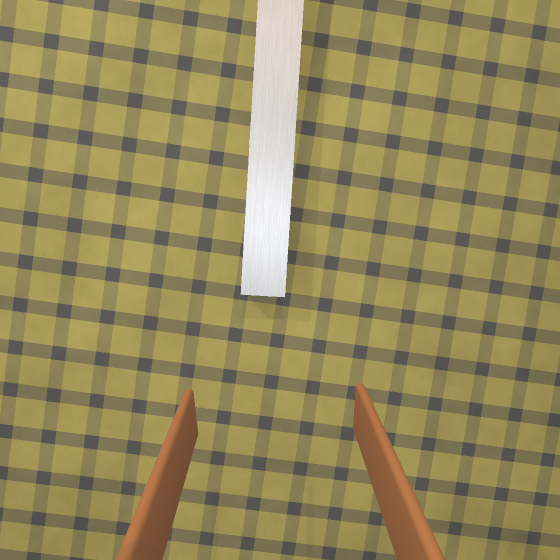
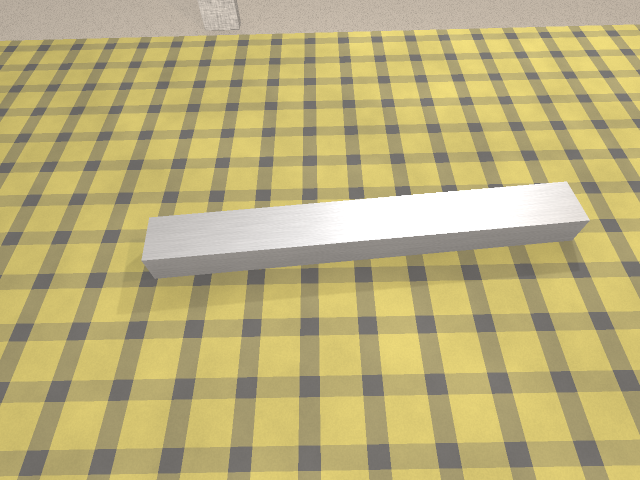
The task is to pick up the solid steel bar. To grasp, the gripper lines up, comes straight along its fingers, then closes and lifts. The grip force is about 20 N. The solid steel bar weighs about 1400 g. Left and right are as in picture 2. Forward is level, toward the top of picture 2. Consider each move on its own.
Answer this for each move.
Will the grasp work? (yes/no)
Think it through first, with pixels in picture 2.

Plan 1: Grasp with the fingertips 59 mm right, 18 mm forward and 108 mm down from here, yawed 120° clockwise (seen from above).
Open fingertips: [145, 227] and [235, 255]
Their height above the table: 12 mm
Way in: a finger hits the solid steel bar at [246, 228].
Answer: no

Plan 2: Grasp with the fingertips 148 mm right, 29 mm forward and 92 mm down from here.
Open fingertips: [320, 172] and [341, 255]
Their height above the table: 28 mm
Way in: clear.
Between the pads: nothing. They close 3 mm short of it.
Answer: no
